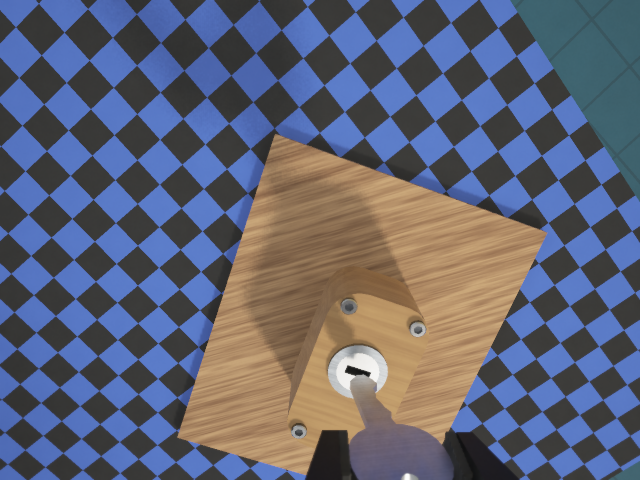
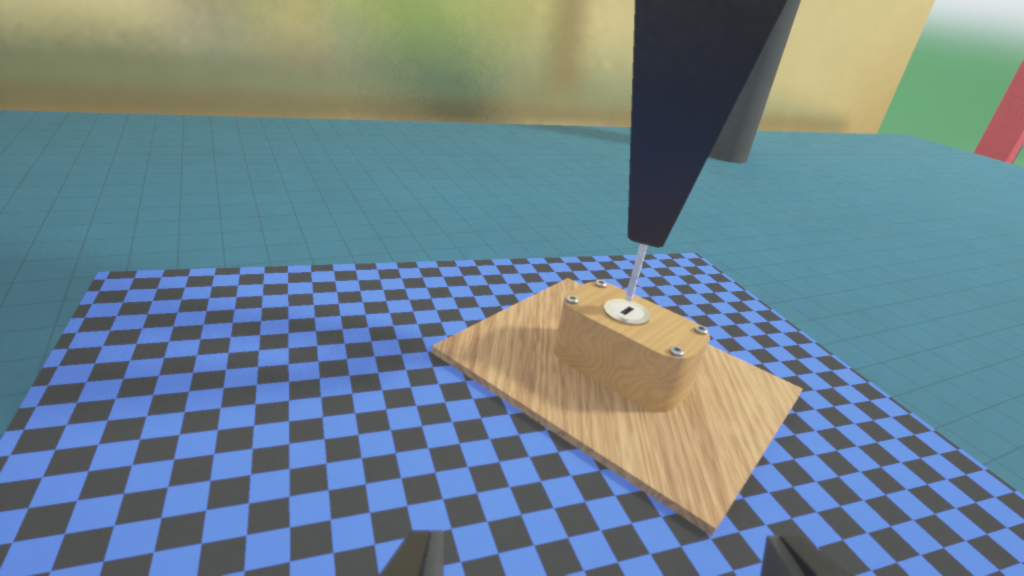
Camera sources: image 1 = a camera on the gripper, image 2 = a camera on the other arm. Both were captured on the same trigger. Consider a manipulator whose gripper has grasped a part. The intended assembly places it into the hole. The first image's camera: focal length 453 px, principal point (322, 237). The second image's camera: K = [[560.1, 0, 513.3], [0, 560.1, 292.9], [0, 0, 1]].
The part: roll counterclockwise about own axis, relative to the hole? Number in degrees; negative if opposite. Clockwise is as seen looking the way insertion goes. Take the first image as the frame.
18
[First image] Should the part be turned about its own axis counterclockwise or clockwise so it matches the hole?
clockwise
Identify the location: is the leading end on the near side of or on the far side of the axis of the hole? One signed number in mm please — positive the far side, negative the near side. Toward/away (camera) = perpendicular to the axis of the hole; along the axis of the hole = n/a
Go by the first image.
-1
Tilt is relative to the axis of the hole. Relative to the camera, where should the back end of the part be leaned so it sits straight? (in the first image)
Toward the camera
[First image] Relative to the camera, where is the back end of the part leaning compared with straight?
Away from the camera
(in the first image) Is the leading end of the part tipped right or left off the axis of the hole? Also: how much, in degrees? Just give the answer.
left, 10°
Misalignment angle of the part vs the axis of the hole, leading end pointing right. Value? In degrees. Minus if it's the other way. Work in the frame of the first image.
-10
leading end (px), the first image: (359, 378)
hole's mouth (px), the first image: (357, 372)
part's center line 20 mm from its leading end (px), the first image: (378, 418)
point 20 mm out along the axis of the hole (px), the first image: (363, 410)
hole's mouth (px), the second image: (627, 310)
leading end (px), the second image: (628, 300)
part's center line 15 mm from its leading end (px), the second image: (637, 266)
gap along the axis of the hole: 5 mm
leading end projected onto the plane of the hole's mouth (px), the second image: (625, 310)
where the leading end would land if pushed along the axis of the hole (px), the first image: (358, 370)
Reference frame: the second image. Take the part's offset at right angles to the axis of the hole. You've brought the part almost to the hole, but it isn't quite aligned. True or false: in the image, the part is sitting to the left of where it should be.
True
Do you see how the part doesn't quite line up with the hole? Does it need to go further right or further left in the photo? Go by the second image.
It needs to go further right.
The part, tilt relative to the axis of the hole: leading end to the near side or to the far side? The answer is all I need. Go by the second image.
near side
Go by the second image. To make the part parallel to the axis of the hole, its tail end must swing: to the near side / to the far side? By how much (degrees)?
near side, 10°
